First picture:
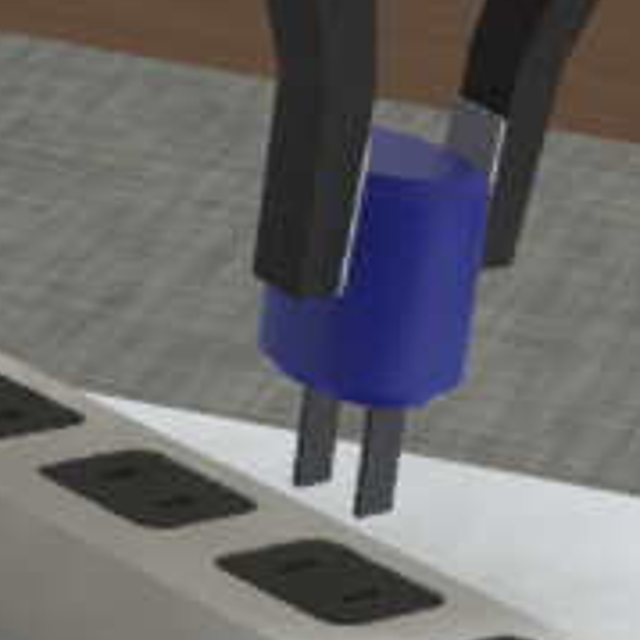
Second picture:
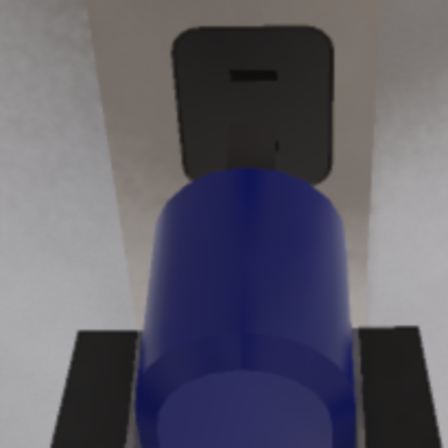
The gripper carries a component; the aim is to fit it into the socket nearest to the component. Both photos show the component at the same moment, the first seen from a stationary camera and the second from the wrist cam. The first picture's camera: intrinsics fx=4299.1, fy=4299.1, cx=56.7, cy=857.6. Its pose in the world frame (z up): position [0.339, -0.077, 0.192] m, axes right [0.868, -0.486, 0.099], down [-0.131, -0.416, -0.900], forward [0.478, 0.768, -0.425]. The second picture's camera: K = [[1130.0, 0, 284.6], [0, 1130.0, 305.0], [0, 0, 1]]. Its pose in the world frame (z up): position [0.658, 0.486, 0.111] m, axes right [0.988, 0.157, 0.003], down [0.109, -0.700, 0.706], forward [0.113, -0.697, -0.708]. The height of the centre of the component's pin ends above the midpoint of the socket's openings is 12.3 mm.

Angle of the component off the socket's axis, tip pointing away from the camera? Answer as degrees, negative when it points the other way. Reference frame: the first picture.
0

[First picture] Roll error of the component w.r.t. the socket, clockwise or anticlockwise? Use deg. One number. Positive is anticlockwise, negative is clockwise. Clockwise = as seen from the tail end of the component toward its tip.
0
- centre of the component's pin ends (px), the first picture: [341, 499]
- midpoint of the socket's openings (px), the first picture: [329, 580]
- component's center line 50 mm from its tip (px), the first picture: [387, 154]
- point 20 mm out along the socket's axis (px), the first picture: [347, 448]
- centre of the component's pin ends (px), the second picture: [254, 163]
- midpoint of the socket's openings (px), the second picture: [255, 112]
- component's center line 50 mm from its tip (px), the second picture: [246, 445]
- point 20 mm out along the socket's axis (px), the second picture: [252, 198]
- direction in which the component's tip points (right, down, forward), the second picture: [0.00, -0.71, 0.71]
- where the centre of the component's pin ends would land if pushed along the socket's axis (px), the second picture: [255, 112]
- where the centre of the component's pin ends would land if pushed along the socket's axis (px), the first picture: [330, 580]

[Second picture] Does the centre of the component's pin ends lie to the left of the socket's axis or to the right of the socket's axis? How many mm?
0 mm

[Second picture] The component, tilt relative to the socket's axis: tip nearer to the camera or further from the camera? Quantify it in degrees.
0°
